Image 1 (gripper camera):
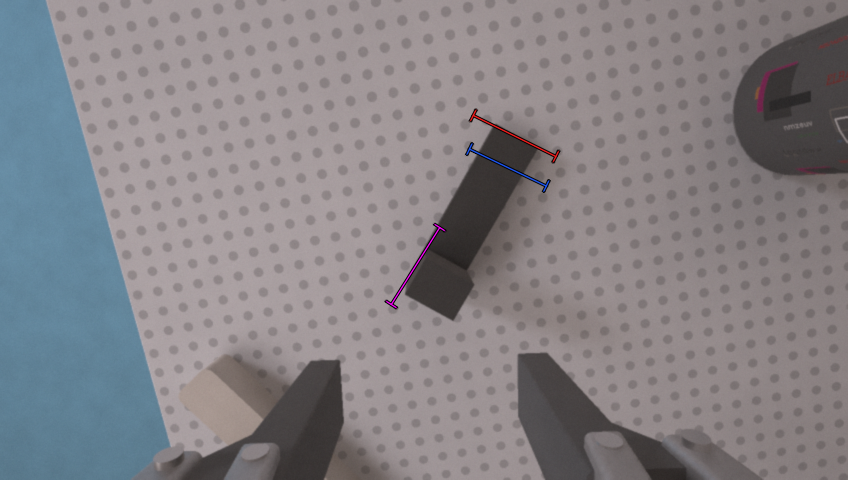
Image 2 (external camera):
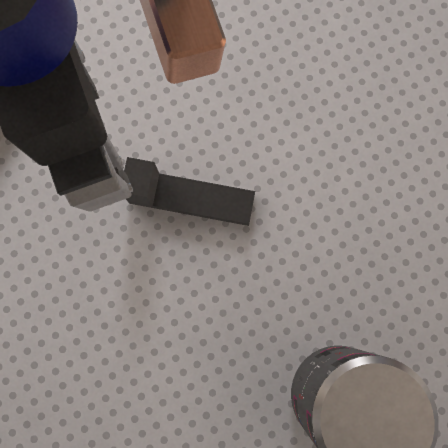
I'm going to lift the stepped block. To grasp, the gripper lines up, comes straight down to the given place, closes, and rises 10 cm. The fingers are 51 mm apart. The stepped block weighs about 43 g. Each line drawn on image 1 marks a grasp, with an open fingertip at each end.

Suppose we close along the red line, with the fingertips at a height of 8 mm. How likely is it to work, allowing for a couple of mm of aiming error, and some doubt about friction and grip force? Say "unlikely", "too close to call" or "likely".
likely
